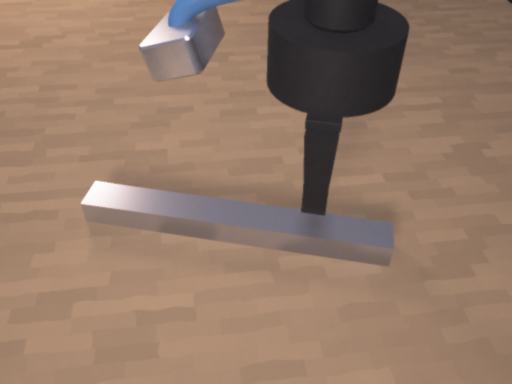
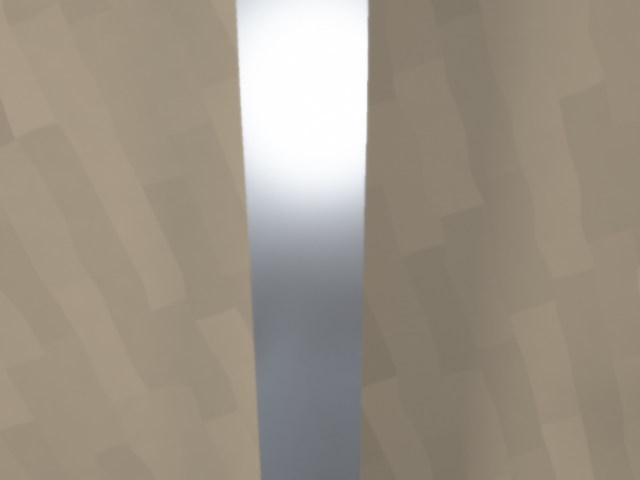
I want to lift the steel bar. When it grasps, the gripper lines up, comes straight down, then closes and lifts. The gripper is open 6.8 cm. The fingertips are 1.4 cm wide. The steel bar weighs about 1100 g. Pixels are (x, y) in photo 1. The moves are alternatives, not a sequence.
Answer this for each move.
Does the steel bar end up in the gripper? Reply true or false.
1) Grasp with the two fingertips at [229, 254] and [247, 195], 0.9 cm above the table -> true
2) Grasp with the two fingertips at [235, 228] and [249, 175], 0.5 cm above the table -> false
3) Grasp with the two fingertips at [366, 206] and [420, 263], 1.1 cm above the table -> false
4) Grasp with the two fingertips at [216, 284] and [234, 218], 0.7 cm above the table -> false
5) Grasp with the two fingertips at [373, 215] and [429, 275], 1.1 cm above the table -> false
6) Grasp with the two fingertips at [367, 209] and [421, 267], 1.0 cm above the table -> false
